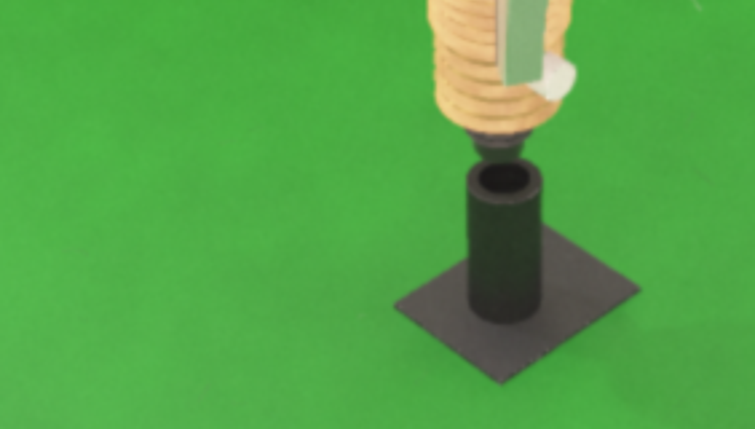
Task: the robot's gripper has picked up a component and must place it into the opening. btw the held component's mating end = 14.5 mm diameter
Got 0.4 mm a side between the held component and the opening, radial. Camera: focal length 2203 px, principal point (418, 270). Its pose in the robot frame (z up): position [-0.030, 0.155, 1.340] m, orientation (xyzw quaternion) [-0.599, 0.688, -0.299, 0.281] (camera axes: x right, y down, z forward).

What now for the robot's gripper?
Tilt the component's top 2° further from the camera, pivoting on its bottom. Shift the component 2 mm to the right and 5 mm further from the camera. Then slide it straight in.
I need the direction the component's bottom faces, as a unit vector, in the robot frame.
[0.04, 0.00, -1.00]
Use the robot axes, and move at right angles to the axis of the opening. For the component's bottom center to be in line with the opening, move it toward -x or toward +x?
+x
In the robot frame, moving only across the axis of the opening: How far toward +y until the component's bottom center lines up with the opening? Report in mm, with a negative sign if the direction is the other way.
-2
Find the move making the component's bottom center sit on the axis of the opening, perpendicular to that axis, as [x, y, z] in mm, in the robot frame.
[5.2, -2.3, 0.0]
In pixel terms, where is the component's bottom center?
(498, 147)
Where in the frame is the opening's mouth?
(504, 178)
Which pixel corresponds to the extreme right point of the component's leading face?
(523, 147)
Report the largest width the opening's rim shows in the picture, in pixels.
53 px
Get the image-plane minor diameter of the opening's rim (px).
33 px
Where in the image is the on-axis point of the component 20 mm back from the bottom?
(499, 91)
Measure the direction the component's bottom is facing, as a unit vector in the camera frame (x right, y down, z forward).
[0.02, 0.72, 0.69]
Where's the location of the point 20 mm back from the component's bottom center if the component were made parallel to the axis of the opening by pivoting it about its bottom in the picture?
(498, 89)
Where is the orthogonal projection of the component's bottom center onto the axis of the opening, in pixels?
(504, 134)
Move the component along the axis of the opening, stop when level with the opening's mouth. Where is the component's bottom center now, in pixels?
(499, 190)
